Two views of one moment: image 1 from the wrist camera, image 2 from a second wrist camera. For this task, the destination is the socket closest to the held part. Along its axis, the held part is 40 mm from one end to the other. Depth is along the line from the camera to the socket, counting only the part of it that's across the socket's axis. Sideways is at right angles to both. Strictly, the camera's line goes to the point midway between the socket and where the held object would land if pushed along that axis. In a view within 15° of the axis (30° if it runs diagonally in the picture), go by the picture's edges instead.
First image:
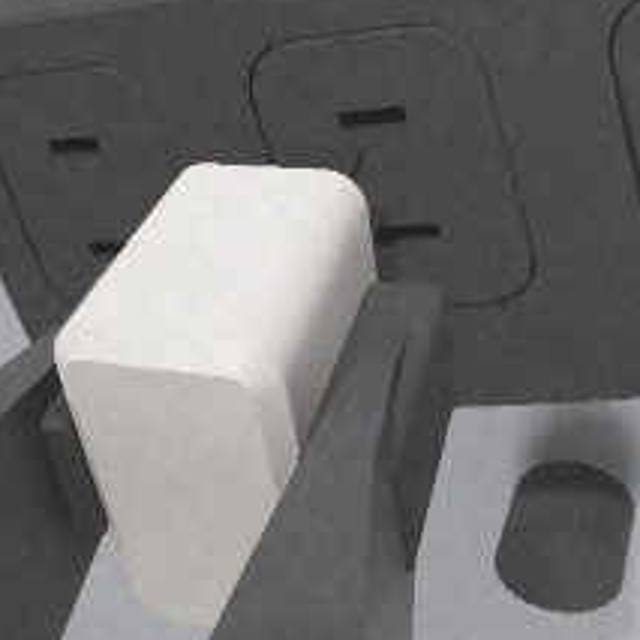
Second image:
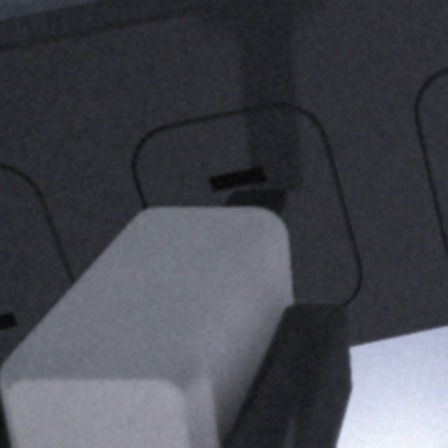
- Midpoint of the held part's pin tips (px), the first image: (340, 211)
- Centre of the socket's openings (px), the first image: (390, 178)
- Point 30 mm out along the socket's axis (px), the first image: (272, 368)
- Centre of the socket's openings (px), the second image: (250, 223)
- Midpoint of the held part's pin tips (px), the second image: (266, 241)
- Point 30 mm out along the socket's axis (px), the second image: (184, 372)
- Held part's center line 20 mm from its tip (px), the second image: (208, 344)
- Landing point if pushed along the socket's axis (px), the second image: (274, 218)
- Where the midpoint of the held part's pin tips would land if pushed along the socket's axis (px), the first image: (360, 180)
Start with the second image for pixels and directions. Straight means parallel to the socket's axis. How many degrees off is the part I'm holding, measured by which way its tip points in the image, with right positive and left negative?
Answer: 5°
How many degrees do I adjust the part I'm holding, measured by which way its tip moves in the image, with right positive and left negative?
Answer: -5°
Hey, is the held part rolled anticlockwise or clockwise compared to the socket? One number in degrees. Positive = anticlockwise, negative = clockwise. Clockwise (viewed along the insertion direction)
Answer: -10
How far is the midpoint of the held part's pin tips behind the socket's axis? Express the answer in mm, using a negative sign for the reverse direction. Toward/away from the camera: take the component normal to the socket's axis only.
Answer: -2
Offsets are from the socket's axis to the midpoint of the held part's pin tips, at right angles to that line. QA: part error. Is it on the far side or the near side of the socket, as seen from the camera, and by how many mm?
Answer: Near side, 2 mm
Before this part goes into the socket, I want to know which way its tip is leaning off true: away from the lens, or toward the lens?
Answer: Toward the lens
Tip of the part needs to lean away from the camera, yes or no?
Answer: Yes
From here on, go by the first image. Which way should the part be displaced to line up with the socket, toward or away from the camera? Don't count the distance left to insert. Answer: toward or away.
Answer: toward
